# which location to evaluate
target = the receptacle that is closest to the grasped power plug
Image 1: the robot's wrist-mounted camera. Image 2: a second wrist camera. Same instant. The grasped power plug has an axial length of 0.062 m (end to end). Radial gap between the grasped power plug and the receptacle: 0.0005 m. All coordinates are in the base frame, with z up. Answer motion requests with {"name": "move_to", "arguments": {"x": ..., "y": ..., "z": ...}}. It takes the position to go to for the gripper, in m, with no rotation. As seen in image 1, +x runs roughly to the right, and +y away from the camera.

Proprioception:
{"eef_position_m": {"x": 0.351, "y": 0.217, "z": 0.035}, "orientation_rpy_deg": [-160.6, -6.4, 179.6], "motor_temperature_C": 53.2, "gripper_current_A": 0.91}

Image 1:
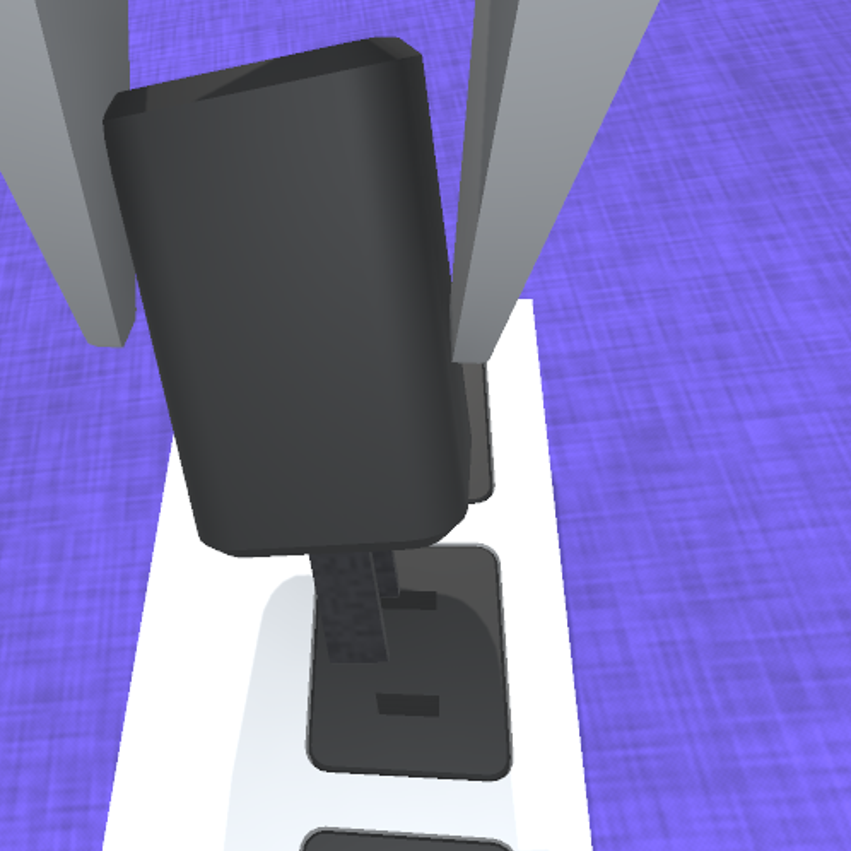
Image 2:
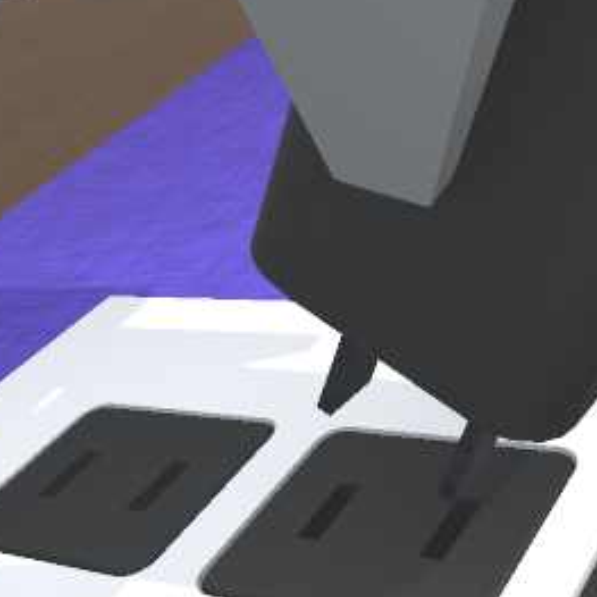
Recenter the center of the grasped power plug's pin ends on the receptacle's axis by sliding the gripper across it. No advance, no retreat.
{"name": "move_to", "arguments": {"x": 0.355, "y": 0.216, "z": 0.035}}

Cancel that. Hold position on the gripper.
{"name": "move_to", "arguments": {"x": 0.351, "y": 0.217, "z": 0.035}}
